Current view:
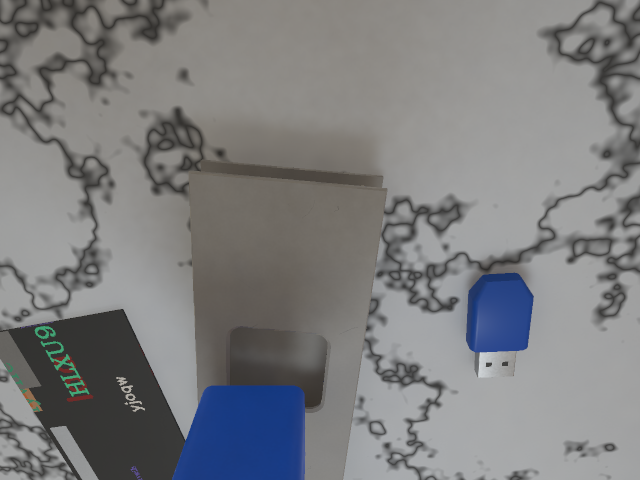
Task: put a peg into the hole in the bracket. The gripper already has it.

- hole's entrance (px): (276, 371)
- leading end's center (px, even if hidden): (255, 423)
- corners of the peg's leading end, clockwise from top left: (206, 385), (300, 385), (301, 458), (214, 458)
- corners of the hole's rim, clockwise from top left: (229, 327), (328, 337), (320, 411), (229, 403)
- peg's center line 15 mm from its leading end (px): (249, 462)
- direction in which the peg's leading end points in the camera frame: [0.00, -0.35, 0.94]
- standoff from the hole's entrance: 12.0 mm
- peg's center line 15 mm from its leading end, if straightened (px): (246, 465)
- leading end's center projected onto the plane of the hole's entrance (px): (261, 395)

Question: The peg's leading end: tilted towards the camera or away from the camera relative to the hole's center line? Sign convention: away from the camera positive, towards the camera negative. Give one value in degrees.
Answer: 4

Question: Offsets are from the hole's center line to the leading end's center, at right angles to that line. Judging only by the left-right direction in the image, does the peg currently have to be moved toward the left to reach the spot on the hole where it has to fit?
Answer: No

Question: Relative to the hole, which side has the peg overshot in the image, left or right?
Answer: Left

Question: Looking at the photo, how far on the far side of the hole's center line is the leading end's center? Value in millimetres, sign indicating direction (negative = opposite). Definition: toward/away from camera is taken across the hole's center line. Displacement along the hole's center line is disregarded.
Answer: 11.1

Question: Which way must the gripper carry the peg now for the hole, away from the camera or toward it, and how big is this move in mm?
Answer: Toward the camera, 11.1 mm.

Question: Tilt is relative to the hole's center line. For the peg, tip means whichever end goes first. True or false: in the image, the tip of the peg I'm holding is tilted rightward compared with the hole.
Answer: False

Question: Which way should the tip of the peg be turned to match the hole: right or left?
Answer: Right

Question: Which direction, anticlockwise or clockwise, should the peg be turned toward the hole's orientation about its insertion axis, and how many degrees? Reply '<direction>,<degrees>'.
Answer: clockwise,5
